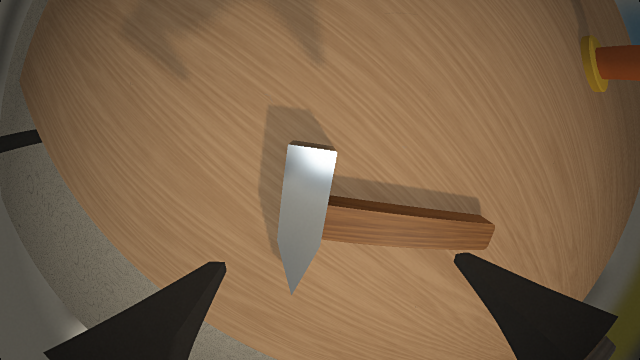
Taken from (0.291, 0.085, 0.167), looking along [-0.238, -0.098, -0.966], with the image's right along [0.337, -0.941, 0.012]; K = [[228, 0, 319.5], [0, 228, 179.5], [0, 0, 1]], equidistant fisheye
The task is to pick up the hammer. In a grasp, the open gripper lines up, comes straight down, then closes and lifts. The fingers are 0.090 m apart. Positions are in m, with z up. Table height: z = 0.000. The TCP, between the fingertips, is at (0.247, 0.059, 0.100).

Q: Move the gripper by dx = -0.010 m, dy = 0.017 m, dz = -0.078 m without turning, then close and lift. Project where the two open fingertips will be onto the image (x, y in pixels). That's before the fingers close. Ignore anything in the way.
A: (240, 201) and (369, 200)

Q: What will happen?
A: It's held firmly, and lifts cleanly.

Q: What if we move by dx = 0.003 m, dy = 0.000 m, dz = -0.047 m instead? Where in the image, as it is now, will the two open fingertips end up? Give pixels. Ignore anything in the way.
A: (256, 212) and (415, 209)

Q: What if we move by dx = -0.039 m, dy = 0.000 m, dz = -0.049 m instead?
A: (243, 265) and (384, 265)

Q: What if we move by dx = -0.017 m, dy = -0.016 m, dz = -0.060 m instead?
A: (278, 238) and (414, 234)

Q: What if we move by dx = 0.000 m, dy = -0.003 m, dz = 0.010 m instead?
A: (225, 285) and (471, 272)
